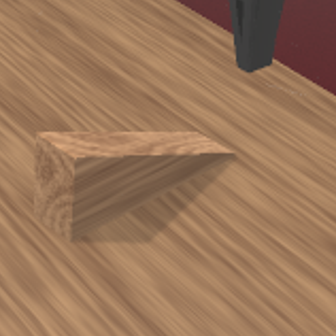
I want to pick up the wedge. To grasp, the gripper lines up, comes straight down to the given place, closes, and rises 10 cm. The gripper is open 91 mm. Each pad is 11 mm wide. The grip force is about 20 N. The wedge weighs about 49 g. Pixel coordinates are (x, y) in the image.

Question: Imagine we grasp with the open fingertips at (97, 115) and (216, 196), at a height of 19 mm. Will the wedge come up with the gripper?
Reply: Yes.
